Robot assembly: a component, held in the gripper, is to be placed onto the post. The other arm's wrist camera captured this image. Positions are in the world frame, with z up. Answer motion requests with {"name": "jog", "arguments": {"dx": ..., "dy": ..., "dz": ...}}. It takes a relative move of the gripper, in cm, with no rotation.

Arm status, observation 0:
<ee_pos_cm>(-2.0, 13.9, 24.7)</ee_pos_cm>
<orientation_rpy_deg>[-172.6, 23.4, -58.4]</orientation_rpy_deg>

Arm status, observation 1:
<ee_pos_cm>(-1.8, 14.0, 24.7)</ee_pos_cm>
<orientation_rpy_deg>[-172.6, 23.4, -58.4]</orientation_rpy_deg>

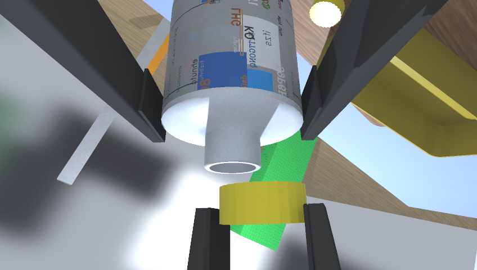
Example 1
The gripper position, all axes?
(-1.8, 14.0, 24.7)
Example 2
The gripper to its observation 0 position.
{"name": "jog", "arguments": {"dx": -0.2, "dy": -0.1, "dz": 0.0}}
